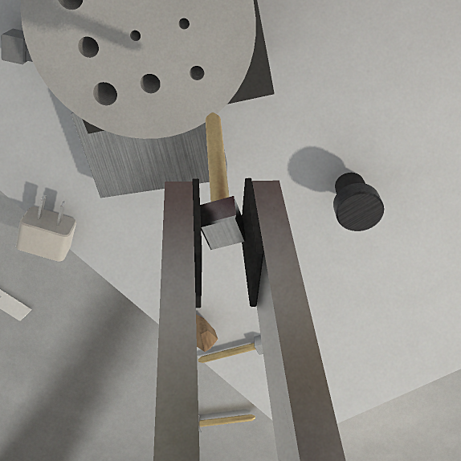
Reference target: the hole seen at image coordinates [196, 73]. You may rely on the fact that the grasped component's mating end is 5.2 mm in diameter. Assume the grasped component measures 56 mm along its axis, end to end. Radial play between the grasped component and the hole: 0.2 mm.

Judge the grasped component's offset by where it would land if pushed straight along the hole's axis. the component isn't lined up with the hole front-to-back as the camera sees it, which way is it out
back, away from the camera

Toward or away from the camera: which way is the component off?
Away from the camera

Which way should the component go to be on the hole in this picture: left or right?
left

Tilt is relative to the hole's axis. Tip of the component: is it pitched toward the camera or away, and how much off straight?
Toward, 9°

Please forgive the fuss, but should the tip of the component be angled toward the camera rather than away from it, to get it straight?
No

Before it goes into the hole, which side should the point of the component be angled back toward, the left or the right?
It should be angled back toward the right.

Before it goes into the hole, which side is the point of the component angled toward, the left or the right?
It's angled toward the left.
